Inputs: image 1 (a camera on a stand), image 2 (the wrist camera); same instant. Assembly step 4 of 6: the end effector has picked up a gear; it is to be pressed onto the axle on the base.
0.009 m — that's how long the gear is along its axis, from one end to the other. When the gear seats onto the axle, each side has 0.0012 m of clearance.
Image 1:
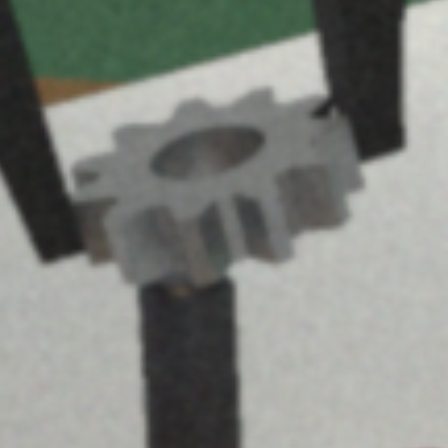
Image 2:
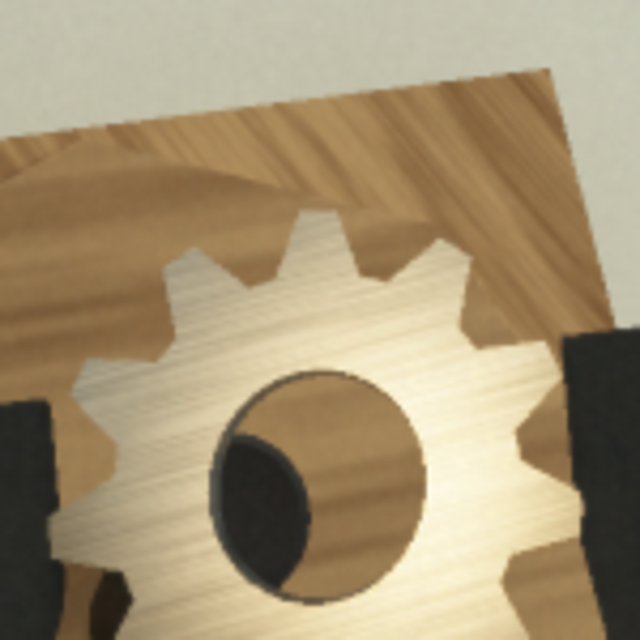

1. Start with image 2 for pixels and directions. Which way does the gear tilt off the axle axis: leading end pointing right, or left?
right
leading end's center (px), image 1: (225, 215)
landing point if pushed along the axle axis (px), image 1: (228, 272)
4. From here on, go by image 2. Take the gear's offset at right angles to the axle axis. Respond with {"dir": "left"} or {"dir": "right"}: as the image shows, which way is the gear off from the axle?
{"dir": "right"}
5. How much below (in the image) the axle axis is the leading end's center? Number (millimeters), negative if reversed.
-0.7
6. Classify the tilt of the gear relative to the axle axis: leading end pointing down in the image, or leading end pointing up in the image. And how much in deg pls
13.4° up
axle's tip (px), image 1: (185, 275)
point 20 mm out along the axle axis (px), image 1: (177, 119)
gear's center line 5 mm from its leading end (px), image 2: (320, 484)
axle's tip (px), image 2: (231, 515)
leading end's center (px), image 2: (322, 485)
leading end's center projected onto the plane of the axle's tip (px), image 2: (303, 509)
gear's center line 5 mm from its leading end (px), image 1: (215, 180)
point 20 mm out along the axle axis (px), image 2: (280, 444)
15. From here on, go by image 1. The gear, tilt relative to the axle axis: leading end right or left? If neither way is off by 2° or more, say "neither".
right
